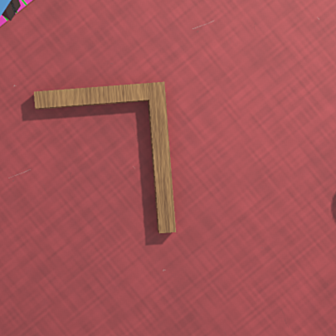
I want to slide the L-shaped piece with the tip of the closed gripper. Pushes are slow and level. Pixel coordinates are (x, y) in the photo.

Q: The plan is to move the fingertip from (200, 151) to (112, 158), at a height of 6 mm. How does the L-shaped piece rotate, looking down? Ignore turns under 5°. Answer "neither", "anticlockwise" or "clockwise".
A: clockwise
